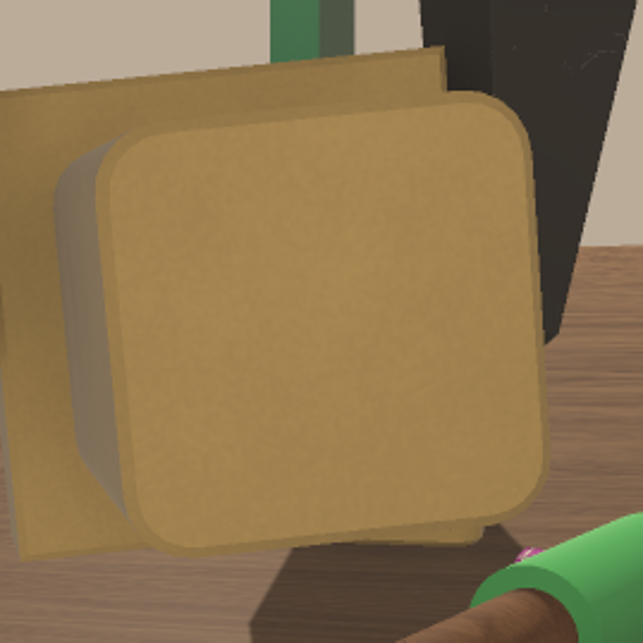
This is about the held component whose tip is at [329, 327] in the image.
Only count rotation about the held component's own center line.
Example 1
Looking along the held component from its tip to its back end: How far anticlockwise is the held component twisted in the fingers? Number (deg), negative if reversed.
7

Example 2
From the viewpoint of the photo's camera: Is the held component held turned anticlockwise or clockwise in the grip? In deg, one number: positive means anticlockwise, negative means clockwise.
7

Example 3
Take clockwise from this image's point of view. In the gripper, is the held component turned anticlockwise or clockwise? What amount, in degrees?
Anticlockwise, 7°

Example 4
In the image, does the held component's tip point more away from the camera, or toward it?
Toward

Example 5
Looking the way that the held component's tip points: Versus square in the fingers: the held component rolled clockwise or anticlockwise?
Clockwise
